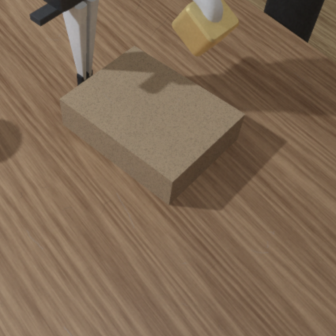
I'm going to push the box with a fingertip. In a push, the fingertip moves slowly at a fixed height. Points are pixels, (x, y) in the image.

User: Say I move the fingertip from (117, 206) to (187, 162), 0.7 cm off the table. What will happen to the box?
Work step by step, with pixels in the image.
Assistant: In the image, it goes mostly right.
The center of mass is at (150, 119). Projected to the push's height, it's at (149, 126).
The push's line passes below the center of mass.
Pushing right, below the center of mass, turns it counterclockwise.
Answer: It slides, and turns counterclockwise by about 30° (seen from above).
